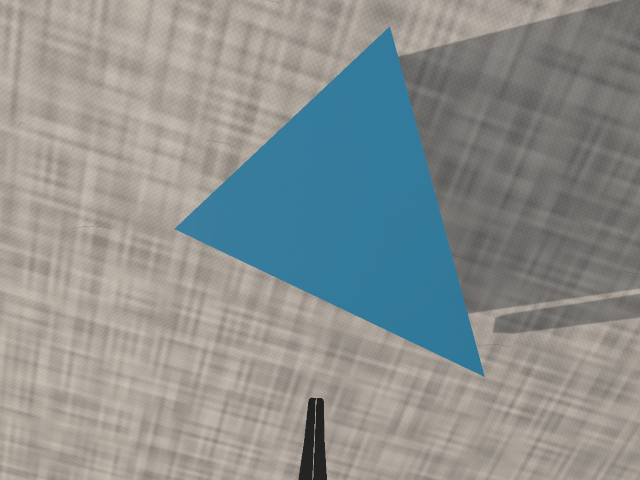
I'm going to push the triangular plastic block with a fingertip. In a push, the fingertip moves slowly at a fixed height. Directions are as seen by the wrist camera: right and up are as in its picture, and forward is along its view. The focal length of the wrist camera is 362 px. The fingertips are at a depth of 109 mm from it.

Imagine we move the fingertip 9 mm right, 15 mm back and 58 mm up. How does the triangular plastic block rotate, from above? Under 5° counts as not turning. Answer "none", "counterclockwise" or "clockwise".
none

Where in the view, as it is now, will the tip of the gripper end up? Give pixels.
[347, 208]

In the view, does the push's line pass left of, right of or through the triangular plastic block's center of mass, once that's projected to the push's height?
Through it
